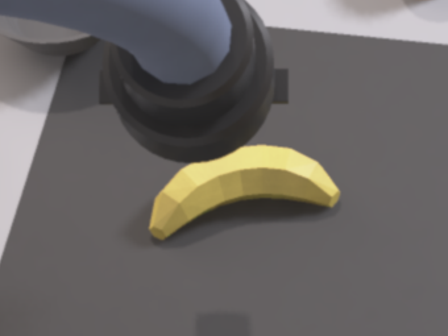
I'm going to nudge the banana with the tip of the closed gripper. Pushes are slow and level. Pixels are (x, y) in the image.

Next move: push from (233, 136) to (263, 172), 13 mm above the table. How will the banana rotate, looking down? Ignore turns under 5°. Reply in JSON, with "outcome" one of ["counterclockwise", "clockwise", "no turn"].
{"outcome": "clockwise"}
